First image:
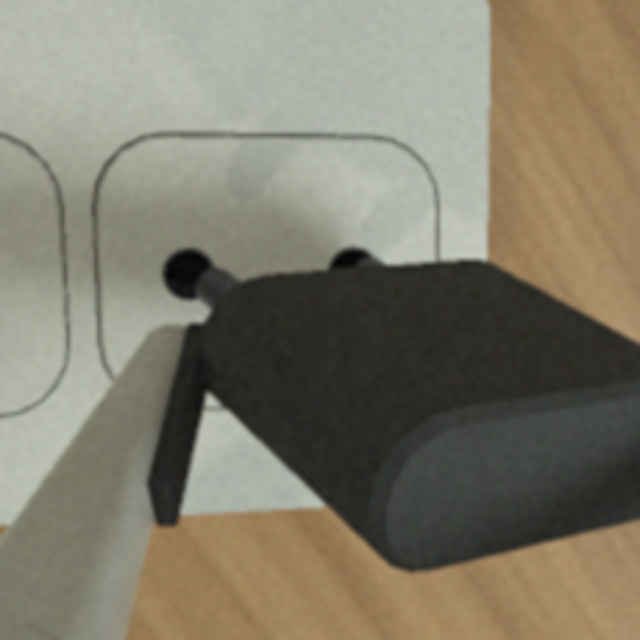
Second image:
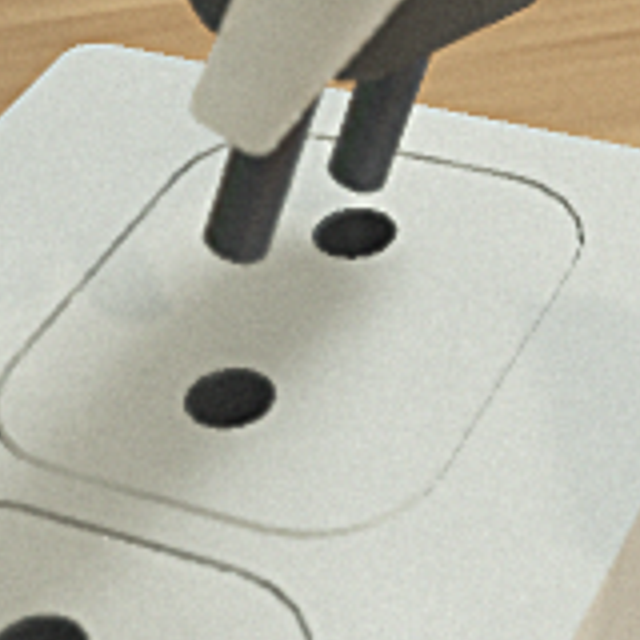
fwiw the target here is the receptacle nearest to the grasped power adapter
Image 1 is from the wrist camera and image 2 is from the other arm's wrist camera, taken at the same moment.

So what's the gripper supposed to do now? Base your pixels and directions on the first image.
Swing the grasped power adapter's tail end 21° left and 15° up in the image, pivoting on its tip. Shift the grasped power adapter 1.5 mm left. Then guide it straight in.
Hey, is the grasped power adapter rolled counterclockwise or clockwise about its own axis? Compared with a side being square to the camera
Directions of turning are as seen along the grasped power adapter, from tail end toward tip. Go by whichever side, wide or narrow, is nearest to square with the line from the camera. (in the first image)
counterclockwise
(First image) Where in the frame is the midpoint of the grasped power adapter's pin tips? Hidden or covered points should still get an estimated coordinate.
[292, 279]
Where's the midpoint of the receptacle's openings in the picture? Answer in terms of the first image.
[272, 273]
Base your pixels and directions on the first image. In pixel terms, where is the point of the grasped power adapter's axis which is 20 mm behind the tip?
[385, 344]
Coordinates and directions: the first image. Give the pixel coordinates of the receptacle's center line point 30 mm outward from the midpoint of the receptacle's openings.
[303, 299]
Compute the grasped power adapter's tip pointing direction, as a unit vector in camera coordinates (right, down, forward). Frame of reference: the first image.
[-0.55, -0.39, 0.74]
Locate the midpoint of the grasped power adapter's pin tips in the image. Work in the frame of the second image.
[296, 215]
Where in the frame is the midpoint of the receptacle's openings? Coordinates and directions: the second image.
[294, 312]
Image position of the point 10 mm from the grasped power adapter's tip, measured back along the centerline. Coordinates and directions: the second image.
[341, 82]
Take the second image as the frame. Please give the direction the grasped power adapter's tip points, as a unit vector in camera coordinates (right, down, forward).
[-0.30, 0.88, 0.36]
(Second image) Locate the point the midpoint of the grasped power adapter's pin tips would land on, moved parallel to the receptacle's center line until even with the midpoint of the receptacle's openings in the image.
[305, 299]
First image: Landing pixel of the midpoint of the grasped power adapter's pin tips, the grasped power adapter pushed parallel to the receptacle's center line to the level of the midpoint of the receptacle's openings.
[285, 273]
